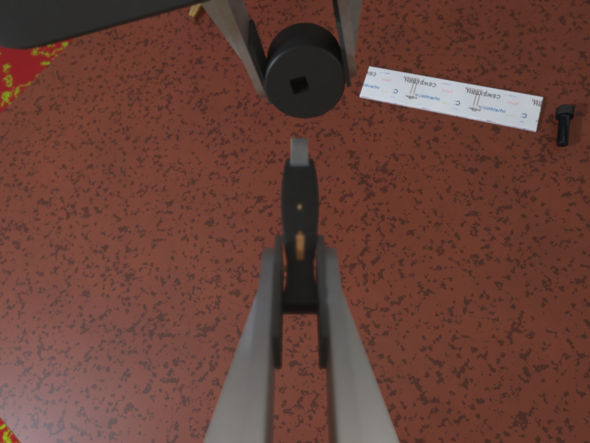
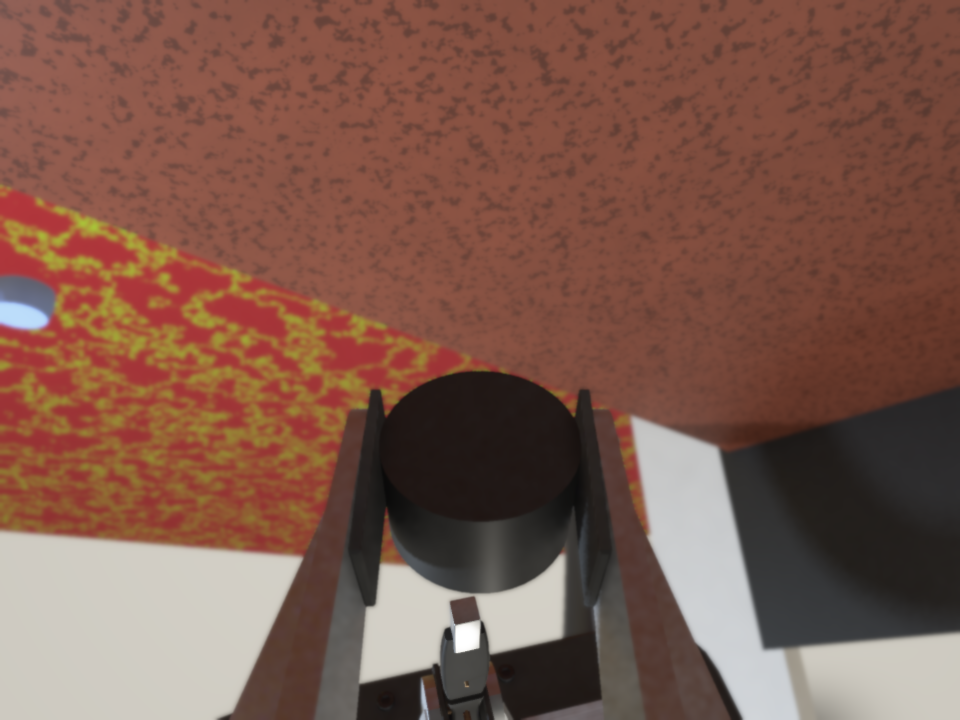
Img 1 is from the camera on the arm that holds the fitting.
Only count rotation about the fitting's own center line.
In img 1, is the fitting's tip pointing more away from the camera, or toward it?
Away
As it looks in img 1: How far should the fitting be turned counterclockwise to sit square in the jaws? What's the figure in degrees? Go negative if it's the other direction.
0
